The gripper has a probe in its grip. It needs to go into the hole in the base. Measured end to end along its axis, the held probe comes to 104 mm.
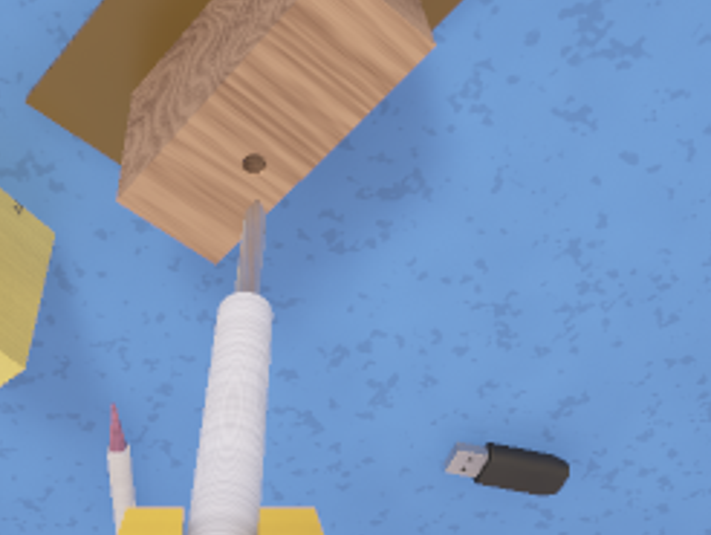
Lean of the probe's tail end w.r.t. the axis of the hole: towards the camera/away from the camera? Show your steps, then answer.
If it were straight, the probe would be seen about 34° from end-on
It's seen about 29° from end-on
Its tail end leans 34 - 29 = 5° towards the camera, so its tip points away from the camera
Answer: Towards
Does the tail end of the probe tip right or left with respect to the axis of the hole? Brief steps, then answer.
Tip at [256, 200]
50 mm back along its center line: [242, 343]
If it were straight, that would be at [263, 362]
The difference has a component of 20.5 px left
At about 5.87 px/mm, that's 20.5 / 5.87 = 3.5 mm
Its tail end leans asin(3.5 / 50) = 4° that way, so its tip points right
Answer: Left
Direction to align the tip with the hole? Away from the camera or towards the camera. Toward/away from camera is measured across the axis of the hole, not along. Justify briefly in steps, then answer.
Tip at [256, 200], hole at [254, 165]
Gap along the axis ≈ 16.8 mm
Pushed straight in, it lands at [255, 158]
Its miss has a component of 6.6 px towards the camera
Scale that way ≈ 3.83 px/mm
Offset = 6.6 / 3.83 = 1.7 mm
Answer: Away
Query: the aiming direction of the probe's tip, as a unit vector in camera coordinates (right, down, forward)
[0.02, -0.54, 0.84]
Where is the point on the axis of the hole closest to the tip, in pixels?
[255, 207]
